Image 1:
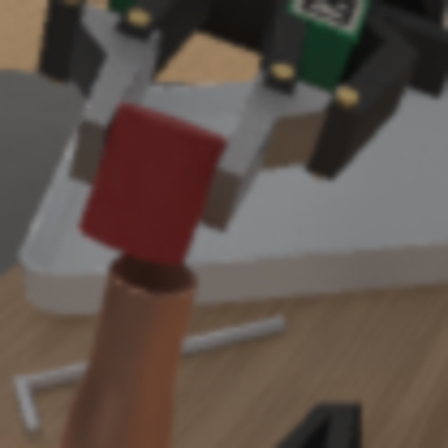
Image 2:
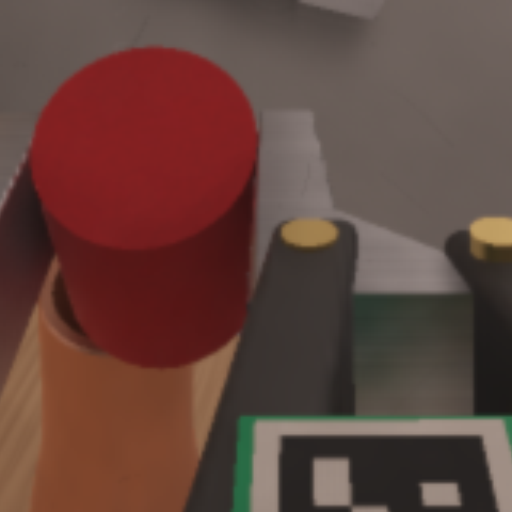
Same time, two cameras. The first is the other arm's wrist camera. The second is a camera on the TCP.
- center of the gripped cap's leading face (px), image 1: (131, 245)
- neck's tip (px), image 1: (154, 273)
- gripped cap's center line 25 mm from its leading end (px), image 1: (171, 130)
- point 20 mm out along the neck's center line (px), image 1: (173, 186)
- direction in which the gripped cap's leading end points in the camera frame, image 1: [-0.35, 0.93, 0.12]
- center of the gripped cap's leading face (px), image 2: (167, 268)
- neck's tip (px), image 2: (117, 288)
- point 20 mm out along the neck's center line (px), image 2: (116, 155)
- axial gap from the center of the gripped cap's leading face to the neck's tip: 4.3 mm
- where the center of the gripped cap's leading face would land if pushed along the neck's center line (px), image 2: (166, 295)
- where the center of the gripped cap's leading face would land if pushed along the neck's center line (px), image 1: (127, 263)
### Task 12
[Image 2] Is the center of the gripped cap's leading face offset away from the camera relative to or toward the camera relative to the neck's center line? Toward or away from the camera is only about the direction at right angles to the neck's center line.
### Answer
toward
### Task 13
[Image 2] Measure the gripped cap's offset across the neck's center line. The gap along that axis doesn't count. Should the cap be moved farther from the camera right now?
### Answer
Yes
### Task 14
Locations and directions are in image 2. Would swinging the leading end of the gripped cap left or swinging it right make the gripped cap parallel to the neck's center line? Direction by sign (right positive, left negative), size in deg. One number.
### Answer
-6
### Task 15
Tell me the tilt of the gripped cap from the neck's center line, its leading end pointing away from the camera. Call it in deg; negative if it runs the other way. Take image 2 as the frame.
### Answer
+17
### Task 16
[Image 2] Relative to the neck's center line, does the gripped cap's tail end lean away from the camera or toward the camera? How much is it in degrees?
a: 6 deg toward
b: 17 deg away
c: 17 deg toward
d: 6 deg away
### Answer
c
